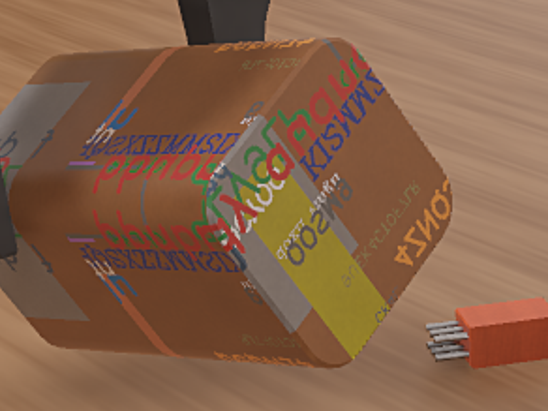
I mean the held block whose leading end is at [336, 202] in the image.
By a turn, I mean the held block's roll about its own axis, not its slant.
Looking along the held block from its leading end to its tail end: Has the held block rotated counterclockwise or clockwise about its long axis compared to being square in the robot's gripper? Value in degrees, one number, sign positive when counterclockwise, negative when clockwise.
31
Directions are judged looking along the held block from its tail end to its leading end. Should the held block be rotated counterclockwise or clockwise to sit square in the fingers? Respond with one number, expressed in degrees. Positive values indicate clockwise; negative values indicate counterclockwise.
-31
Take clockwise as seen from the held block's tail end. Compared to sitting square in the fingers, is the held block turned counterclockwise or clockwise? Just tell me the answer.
Clockwise
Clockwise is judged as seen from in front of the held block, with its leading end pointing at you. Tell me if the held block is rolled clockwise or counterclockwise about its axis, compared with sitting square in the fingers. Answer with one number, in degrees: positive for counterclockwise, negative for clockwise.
31
